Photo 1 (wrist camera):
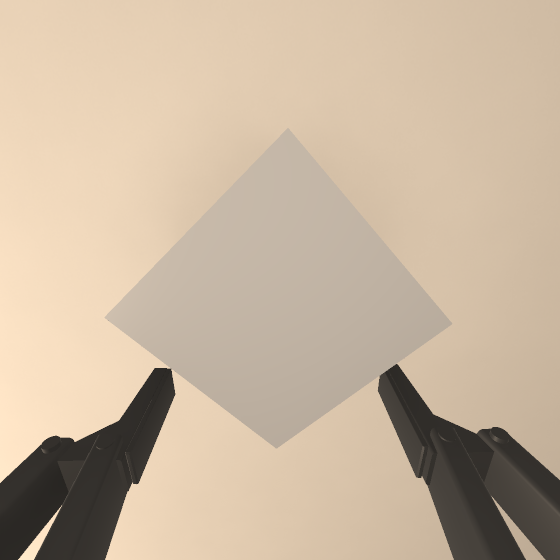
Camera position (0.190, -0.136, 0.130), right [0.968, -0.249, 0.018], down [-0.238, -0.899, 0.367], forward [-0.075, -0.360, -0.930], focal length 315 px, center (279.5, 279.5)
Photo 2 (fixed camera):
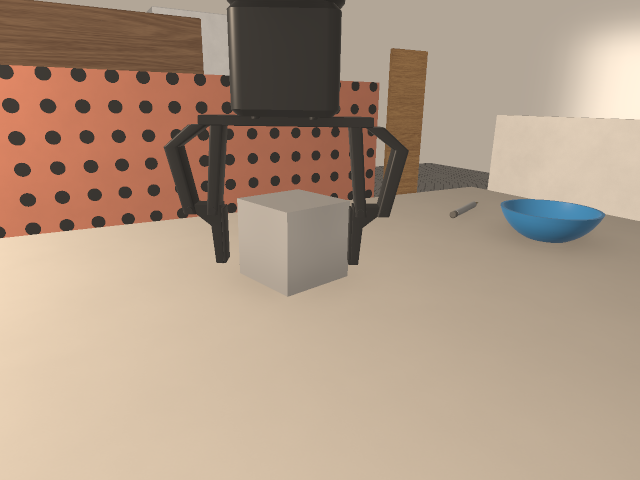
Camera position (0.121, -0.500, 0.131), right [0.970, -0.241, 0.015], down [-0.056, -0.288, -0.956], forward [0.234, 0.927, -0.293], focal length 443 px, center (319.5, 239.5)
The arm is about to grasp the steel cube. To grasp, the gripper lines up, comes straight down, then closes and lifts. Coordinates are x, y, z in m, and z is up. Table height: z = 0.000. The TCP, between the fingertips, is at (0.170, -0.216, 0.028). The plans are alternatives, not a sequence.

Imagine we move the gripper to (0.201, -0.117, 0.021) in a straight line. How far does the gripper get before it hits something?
About 0.037 m

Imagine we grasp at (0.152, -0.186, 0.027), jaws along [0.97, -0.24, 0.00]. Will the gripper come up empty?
Yes

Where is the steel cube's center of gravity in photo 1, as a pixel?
(279, 276)
